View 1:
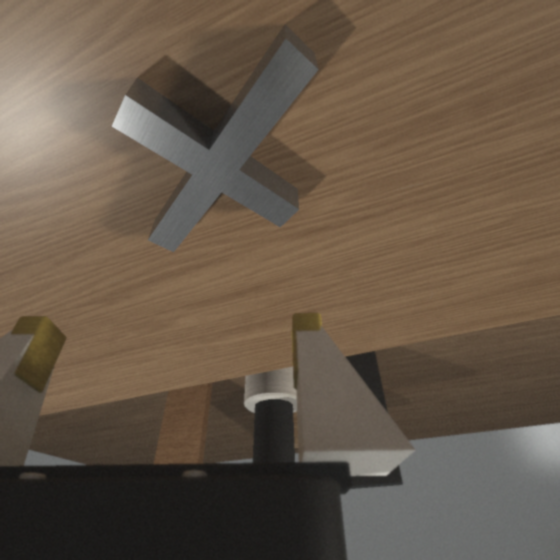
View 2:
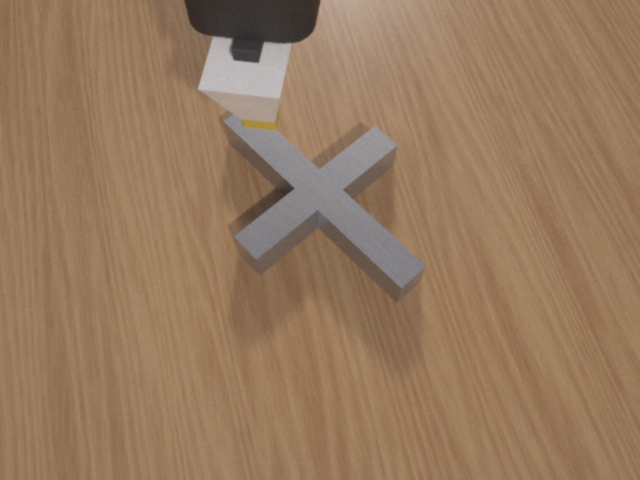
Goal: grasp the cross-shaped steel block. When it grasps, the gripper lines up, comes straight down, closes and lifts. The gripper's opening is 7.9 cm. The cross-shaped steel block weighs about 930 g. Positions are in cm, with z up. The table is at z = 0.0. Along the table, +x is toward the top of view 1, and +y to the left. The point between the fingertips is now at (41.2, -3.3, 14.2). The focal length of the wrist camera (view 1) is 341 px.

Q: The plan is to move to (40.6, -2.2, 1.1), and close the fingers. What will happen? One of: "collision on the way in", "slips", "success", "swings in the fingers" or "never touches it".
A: success

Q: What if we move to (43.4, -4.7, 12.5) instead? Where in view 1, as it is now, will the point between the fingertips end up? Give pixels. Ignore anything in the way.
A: (214, 241)

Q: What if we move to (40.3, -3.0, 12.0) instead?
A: (183, 289)

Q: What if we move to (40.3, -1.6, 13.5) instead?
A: (141, 323)

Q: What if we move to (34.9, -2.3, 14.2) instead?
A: (185, 396)

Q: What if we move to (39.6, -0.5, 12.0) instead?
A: (127, 300)

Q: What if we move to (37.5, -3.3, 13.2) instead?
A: (199, 350)

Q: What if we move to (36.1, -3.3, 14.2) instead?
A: (202, 385)

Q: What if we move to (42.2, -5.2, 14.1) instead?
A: (228, 304)
